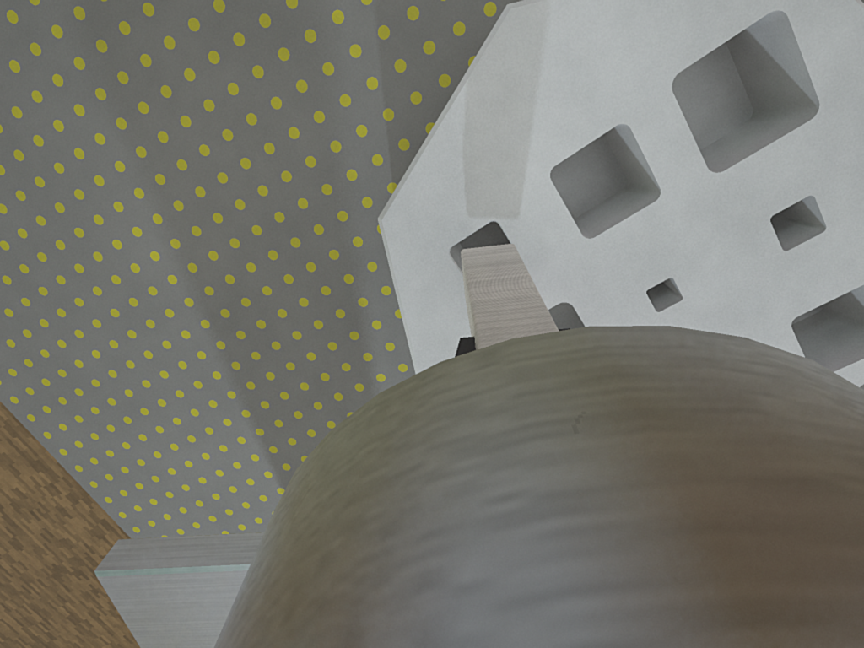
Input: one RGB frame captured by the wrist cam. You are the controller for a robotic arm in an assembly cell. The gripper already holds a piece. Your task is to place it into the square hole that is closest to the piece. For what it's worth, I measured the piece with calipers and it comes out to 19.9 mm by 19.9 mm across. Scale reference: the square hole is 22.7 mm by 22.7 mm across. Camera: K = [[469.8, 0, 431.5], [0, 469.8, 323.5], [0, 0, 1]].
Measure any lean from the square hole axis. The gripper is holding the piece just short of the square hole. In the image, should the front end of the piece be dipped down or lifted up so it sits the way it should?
down
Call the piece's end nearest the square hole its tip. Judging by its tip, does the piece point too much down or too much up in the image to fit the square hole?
up
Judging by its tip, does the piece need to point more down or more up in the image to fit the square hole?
down
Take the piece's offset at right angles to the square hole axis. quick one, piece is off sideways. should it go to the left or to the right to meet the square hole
to the left
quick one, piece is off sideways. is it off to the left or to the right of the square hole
to the right
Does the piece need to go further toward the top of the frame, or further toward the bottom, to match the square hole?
Further toward the top
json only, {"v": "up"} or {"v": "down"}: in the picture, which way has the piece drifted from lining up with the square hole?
{"v": "down"}
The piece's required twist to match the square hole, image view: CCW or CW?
CCW
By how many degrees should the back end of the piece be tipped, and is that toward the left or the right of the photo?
5°, toward the left.
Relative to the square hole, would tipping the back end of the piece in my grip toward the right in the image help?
No
